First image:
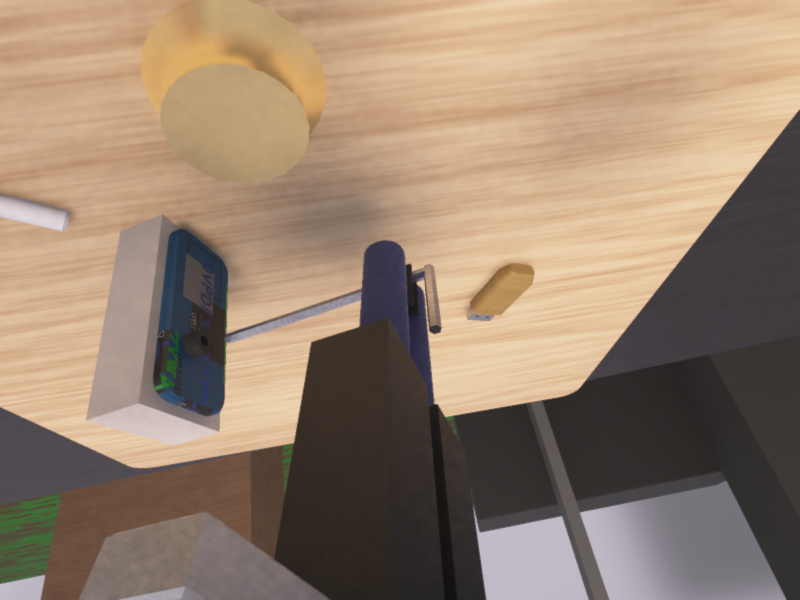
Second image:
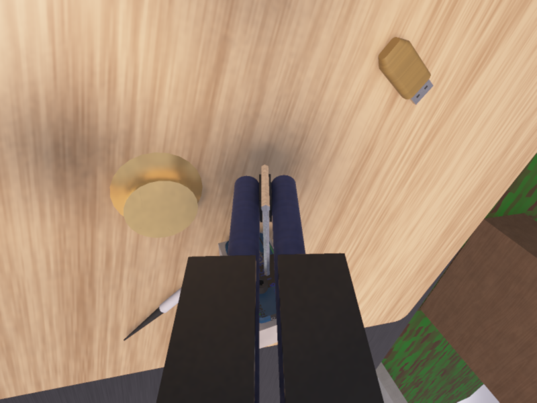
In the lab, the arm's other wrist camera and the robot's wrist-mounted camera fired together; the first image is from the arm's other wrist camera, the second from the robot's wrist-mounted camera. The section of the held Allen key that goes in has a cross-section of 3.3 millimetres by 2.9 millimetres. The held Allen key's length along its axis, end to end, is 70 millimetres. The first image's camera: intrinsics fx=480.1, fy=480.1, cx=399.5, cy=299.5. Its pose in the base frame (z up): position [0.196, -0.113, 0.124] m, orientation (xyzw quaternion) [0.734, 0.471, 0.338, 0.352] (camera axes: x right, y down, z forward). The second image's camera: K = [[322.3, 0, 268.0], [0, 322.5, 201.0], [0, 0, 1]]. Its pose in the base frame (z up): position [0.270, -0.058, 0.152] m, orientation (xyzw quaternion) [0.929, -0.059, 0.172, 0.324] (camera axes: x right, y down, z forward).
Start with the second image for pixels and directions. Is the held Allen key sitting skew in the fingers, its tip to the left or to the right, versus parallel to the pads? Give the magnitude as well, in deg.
0°

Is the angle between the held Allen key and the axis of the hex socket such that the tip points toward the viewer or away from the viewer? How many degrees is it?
Away, 2°

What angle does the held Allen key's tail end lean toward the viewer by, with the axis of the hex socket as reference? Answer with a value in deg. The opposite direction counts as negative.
2

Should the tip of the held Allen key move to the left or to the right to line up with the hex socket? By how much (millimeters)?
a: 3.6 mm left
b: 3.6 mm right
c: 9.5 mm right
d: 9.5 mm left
a

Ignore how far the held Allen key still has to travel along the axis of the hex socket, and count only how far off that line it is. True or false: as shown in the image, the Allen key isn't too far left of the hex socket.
True

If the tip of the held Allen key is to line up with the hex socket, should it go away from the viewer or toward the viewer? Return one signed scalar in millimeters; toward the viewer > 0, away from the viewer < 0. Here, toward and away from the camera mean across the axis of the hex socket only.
2.1

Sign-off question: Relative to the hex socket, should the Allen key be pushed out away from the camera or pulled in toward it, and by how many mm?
In toward the camera, 2.1 mm

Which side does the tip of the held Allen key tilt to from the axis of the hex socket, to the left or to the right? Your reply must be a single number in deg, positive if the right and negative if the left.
1

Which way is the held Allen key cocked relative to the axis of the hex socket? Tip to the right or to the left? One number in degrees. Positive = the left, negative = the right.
-1

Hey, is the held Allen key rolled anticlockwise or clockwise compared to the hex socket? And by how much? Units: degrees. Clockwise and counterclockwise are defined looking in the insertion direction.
Unclear from this view: probably between 41° clockwise and 12° clockwise. A closer look or another angle would help.
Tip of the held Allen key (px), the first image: (226, 339)
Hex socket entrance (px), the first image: (205, 340)
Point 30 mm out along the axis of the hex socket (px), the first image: (290, 311)
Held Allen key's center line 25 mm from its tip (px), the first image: (296, 316)
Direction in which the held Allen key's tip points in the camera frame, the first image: [-0.93, 0.30, 0.23]
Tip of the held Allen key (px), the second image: (267, 273)
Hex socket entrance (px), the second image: (260, 282)
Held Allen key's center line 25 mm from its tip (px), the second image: (266, 242)
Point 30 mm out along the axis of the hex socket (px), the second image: (259, 243)
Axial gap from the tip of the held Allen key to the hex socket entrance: 4.7 mm
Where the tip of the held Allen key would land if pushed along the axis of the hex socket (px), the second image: (267, 279)
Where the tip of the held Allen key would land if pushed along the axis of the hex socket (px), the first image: (214, 343)

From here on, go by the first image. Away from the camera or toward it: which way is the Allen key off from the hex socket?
away

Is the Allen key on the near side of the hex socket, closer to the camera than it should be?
No
